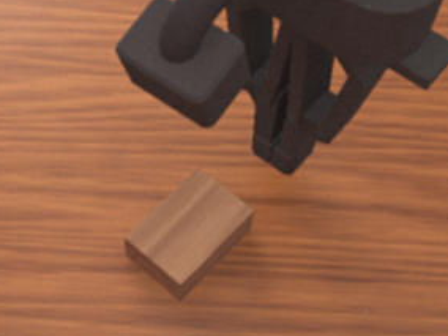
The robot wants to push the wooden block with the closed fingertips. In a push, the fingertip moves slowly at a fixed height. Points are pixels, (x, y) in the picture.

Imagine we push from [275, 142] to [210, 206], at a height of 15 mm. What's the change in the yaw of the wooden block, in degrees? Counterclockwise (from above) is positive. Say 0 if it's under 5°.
0
